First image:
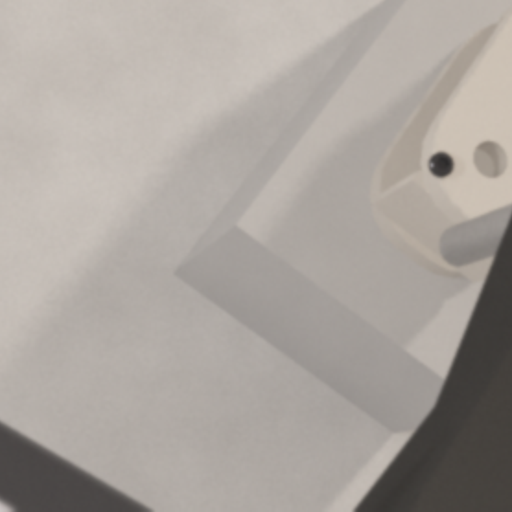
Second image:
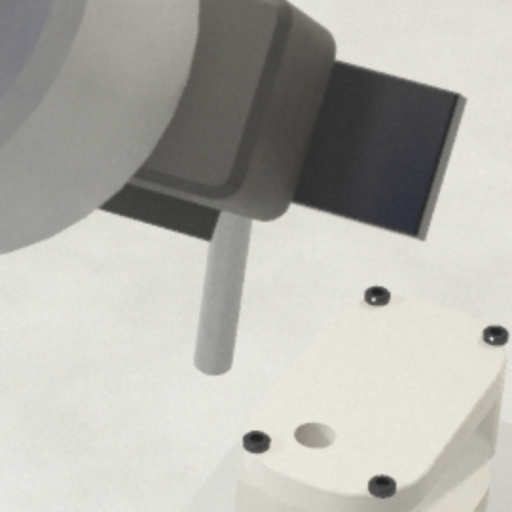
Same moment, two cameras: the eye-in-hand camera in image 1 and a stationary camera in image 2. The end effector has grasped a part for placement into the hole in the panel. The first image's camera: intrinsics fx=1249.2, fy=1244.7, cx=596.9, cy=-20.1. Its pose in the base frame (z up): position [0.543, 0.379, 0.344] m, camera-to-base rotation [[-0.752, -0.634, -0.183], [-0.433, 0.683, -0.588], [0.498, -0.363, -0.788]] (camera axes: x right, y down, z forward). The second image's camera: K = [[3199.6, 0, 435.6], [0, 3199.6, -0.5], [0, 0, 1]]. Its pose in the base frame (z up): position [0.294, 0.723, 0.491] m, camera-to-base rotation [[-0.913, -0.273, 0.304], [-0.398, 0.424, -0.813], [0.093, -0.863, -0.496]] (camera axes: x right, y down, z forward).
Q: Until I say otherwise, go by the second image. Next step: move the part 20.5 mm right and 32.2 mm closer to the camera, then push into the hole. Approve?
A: Not yet. That move goes the wrong way. Tilt the part's back end 3° left, pivoting on its tip. Move the part 20.5 mm right and 32.2 mm farther from the camera. Then push it straight in.
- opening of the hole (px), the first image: [490, 159]
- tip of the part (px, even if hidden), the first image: [455, 246]
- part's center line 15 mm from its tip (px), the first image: [495, 232]
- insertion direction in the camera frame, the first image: [-0.50, 0.36, 0.79]
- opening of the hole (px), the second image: [315, 435]
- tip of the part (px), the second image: [212, 366]
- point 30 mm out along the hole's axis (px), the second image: [326, 311]
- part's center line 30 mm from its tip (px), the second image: [230, 233]
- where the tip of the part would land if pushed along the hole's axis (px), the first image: [376, 284]
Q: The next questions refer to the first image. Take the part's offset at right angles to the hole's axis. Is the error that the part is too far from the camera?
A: No
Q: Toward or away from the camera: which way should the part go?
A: Away from the camera
